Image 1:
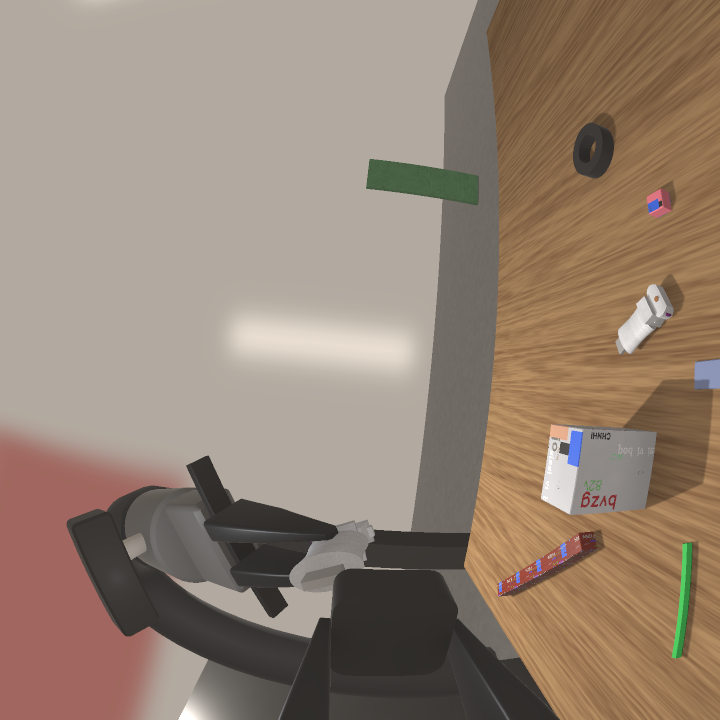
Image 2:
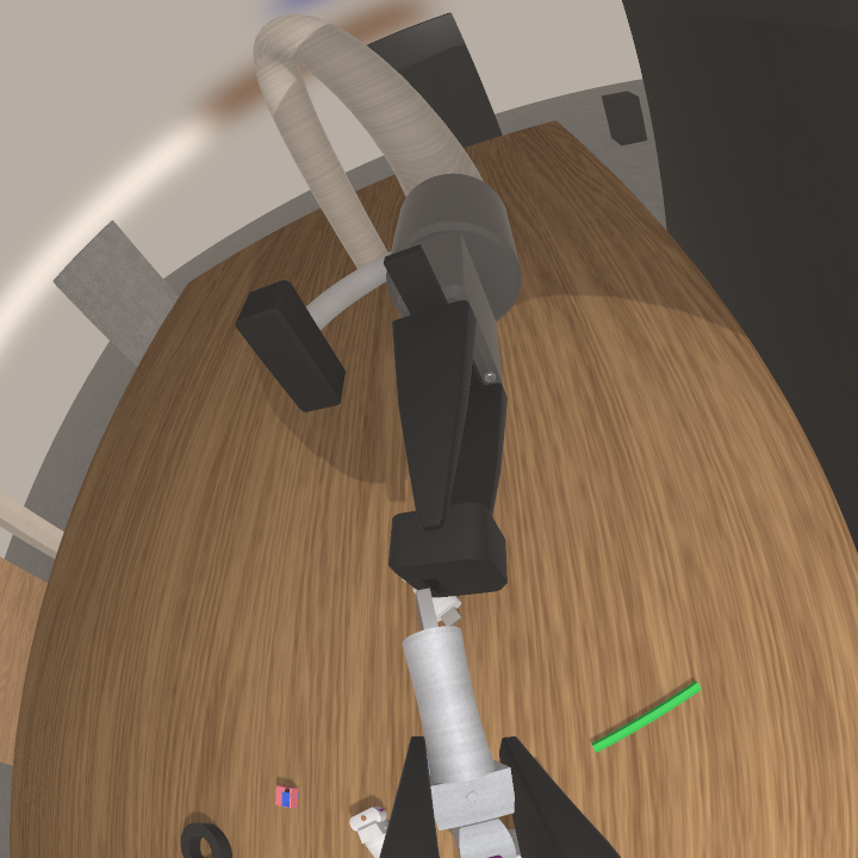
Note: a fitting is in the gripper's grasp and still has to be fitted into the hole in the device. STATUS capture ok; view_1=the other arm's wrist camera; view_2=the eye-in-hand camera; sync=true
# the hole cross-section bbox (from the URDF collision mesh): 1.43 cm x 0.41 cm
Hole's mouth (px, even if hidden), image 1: (403, 591)
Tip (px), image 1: (320, 583)
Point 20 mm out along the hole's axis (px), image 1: (394, 558)
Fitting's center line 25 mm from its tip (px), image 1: (331, 560)
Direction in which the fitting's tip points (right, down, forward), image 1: [-0.06, -0.20, -0.98]
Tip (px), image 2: (422, 596)
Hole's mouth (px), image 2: (436, 587)
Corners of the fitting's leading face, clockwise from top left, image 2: (416, 590), (429, 588), (428, 602), (416, 604)
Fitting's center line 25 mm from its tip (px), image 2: (444, 695)
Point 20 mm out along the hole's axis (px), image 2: (434, 651)
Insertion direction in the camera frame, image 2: [0.04, -0.79, 0.61]
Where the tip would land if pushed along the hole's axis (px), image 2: (424, 556)
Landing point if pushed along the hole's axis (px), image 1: (319, 603)
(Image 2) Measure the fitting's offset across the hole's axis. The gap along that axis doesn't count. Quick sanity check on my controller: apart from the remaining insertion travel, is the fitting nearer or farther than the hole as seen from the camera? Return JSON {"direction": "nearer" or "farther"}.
{"direction": "nearer"}
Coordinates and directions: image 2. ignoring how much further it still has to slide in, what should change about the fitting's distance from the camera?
make it farther
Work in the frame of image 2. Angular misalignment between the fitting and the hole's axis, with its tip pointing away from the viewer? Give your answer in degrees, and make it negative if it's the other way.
-2
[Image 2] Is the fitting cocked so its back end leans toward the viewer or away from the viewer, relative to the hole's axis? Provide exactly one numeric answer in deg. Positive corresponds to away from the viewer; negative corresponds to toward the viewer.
+2
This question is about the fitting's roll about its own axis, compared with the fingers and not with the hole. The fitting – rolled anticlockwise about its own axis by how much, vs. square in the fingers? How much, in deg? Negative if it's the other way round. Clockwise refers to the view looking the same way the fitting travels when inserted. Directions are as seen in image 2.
+4
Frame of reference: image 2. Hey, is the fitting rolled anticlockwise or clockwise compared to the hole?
Clockwise
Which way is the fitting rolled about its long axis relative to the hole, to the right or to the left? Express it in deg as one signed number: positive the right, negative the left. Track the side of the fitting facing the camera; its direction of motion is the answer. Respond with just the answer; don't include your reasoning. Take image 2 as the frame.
+23
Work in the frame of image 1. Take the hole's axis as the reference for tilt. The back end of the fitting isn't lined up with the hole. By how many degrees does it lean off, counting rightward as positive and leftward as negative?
+5°
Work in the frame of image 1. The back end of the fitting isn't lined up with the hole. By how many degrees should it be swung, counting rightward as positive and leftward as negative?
-5°
